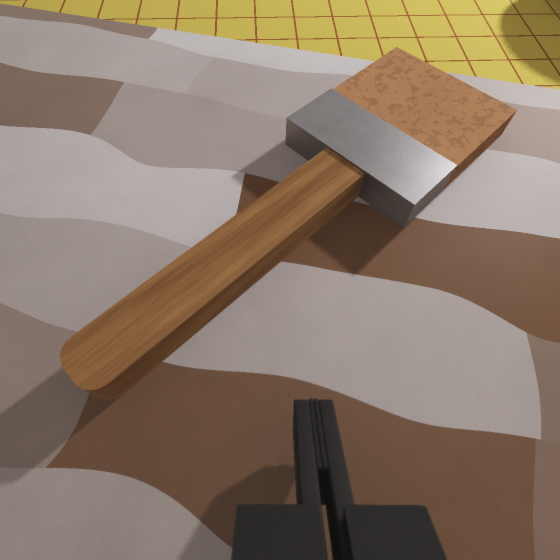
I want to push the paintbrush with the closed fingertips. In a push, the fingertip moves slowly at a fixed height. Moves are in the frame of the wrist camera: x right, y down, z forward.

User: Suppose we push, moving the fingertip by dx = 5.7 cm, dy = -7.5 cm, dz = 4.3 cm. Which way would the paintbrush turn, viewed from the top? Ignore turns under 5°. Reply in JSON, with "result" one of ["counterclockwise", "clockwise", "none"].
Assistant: {"result": "none"}
